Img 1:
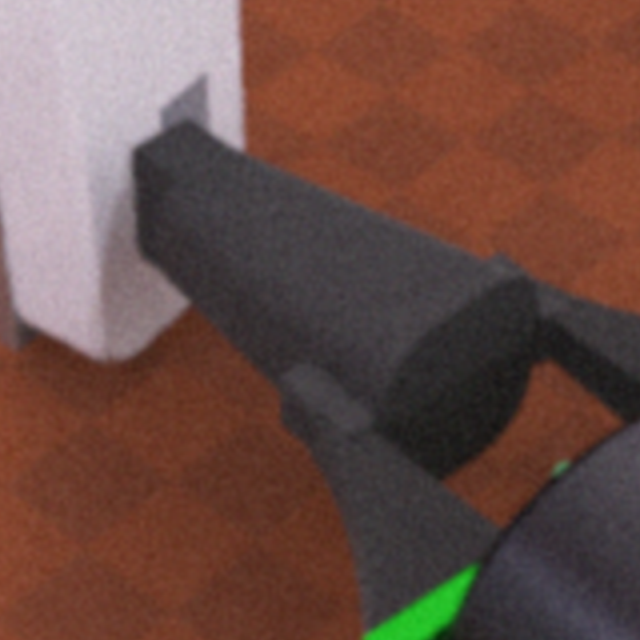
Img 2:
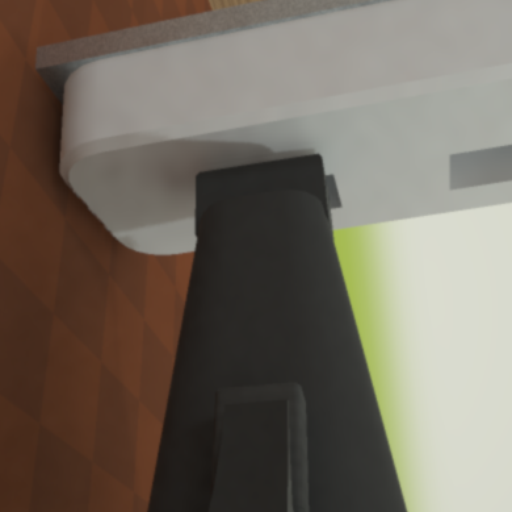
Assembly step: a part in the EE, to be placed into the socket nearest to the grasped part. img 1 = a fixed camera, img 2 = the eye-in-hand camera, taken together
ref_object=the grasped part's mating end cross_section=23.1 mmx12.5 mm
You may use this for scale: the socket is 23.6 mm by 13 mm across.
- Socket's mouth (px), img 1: (187, 143)
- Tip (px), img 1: (160, 185)
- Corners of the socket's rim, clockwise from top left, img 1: (159, 110), (206, 69), (212, 175), (167, 215)
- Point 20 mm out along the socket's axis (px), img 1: (280, 189)
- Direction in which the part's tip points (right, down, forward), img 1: [-0.71, -0.54, 0.45]
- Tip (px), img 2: (264, 184)
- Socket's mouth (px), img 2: (279, 200)
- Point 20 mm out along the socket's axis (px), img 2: (286, 292)
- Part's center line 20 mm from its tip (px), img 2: (268, 272)
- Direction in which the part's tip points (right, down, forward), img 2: [-0.05, -0.84, 0.53]
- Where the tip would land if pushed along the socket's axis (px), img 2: (263, 174)
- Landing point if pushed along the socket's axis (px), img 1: (150, 180)
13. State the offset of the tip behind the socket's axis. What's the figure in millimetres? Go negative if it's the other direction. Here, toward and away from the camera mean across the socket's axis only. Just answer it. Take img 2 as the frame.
-10
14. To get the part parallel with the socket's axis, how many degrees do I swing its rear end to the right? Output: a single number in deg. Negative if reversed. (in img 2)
0
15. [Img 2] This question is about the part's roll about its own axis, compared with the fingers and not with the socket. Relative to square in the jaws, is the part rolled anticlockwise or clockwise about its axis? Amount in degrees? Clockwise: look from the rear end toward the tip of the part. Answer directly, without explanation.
0°
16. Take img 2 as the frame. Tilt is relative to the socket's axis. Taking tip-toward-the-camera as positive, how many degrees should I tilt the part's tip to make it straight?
10 degrees
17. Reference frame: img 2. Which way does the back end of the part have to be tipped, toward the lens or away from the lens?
Away from the lens
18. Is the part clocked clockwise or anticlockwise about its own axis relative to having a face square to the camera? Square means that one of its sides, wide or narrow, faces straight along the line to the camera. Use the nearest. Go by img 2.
Anticlockwise
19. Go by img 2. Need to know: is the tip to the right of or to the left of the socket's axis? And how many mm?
3 mm left
